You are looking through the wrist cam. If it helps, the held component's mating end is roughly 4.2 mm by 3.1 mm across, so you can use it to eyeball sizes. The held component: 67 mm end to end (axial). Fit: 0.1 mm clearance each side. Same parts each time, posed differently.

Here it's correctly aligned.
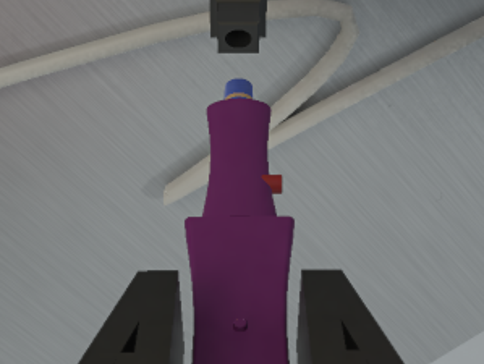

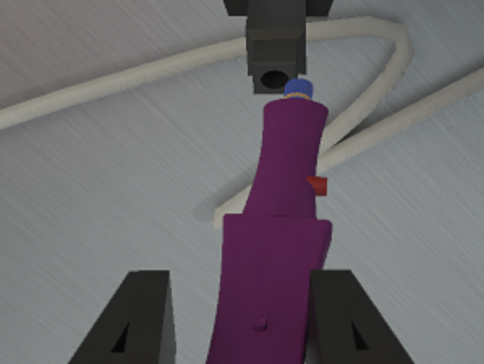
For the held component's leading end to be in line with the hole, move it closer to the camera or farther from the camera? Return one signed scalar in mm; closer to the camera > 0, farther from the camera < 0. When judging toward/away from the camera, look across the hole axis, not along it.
-3
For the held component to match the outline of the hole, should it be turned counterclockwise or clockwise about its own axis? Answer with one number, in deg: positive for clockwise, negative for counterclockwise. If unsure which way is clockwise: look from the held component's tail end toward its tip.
-1
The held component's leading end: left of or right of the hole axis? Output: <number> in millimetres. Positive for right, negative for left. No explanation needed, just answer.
4
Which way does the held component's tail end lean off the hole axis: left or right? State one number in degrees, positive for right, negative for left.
-5

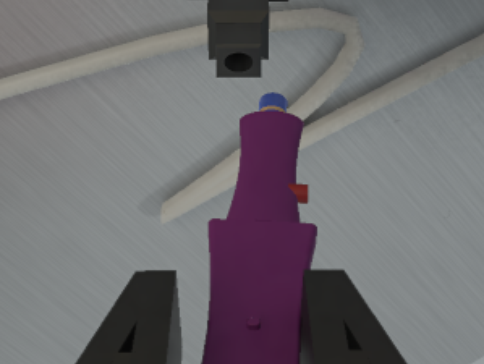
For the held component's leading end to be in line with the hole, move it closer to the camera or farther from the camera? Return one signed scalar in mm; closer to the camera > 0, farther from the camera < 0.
4
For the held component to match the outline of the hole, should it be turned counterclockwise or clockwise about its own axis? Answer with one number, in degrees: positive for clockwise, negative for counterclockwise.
0
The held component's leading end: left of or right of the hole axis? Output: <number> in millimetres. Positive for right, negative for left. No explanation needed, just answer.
5
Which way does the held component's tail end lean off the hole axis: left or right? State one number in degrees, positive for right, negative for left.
-5

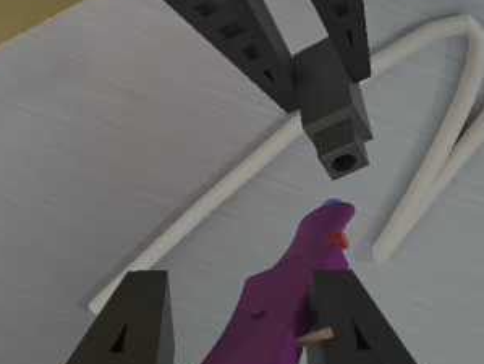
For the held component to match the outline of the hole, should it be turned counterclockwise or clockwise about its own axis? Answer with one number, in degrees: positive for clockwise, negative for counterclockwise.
0
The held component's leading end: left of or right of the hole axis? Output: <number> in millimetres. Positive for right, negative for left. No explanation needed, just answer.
-3
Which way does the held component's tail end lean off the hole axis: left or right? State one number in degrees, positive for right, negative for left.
-9

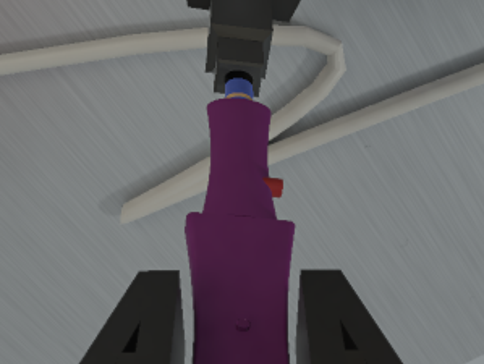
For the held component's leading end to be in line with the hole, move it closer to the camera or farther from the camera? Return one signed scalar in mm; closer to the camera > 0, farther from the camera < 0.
0
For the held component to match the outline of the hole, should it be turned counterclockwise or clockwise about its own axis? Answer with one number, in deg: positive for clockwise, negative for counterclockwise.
0
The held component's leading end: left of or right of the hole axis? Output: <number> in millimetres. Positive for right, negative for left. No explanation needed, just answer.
0
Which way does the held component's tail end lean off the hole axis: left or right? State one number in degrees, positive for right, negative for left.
0

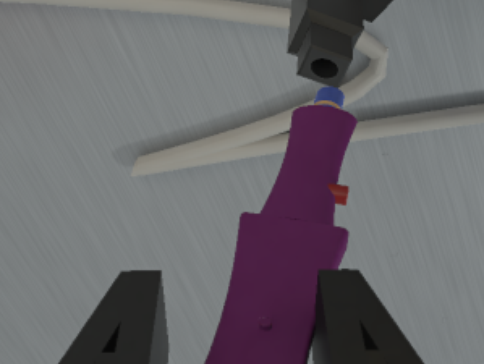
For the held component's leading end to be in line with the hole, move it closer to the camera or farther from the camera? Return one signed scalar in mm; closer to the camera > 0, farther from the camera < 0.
0
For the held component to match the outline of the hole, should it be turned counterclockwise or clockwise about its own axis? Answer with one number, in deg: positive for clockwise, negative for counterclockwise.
19
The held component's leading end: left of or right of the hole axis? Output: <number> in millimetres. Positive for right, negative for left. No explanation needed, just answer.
1
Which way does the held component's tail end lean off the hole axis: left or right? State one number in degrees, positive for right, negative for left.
-8

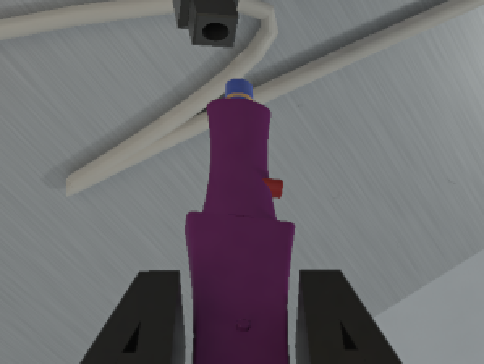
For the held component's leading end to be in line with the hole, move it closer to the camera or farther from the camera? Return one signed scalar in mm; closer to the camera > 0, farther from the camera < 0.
2
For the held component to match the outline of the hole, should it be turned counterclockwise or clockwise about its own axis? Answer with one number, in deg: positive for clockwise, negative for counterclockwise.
1
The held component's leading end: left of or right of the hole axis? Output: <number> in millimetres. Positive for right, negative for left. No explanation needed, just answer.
1
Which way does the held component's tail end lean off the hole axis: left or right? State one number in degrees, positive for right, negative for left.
-8
